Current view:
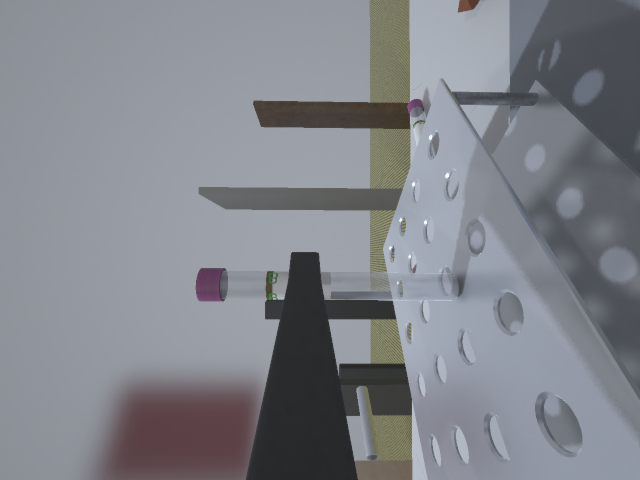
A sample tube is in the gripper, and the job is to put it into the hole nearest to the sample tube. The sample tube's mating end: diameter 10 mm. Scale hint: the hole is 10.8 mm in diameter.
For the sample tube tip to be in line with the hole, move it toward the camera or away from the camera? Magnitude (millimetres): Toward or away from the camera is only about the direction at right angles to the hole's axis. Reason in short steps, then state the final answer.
Tip at (452, 287), hole at (444, 280)
Gap along the axis ≈ 1.2 mm
Pushed straight in, it lands at (455, 287)
Its miss has a component of 10.5 px toward the camera
Scale that way ≈ 1.25 px/mm
Offset = 10.5 / 1.25 = 8.4 mm
Final answer: away, 8.4 mm
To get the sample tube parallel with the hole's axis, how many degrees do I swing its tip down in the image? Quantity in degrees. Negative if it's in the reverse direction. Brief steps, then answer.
Tip at (452, 287)
50 mm back along its center line: (316, 285)
If it were straight, that would be at (316, 286)
The difference has a component of 1.2 px up in the image
At about 2.78 px/mm, that's 1.2 / 2.78 = 0.4 mm
Its back end leans asin(0.4 / 50) = 0° that way
Final answer: 0
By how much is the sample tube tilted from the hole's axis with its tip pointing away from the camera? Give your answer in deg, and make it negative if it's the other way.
0
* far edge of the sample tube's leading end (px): (446, 286)
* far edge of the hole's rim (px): (438, 280)
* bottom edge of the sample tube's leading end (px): (453, 299)
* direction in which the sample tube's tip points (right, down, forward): [1.00, 0.01, 0.02]
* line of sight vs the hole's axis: 65 degrees
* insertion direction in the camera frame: [1.00, 0.00, 0.02]
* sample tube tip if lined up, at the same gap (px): (441, 280)
